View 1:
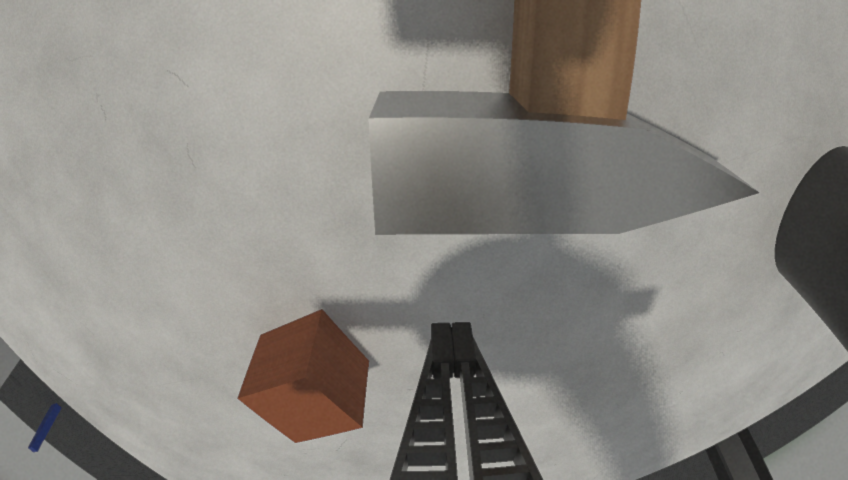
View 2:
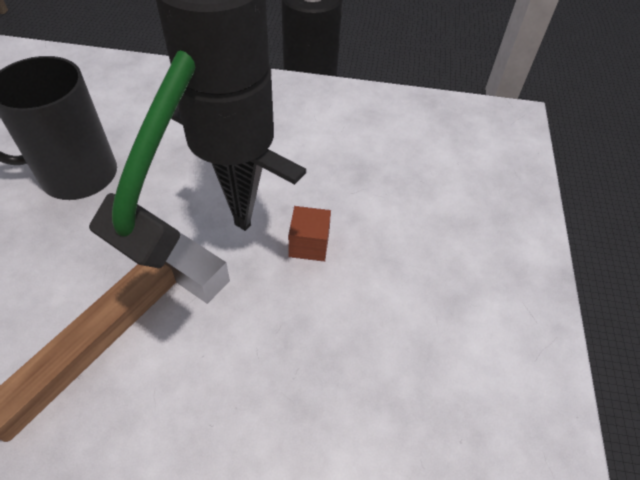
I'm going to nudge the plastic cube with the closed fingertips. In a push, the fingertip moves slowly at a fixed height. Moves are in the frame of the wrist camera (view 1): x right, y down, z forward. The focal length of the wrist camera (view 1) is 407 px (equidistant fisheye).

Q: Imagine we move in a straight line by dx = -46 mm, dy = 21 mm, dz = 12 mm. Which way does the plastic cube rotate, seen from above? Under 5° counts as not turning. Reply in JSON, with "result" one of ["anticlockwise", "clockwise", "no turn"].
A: {"result": "no turn"}

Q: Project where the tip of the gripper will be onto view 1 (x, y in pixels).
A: (330, 374)

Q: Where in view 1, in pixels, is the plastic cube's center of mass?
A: (307, 379)

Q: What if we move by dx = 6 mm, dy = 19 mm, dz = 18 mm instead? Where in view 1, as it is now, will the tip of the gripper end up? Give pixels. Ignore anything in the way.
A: (461, 365)
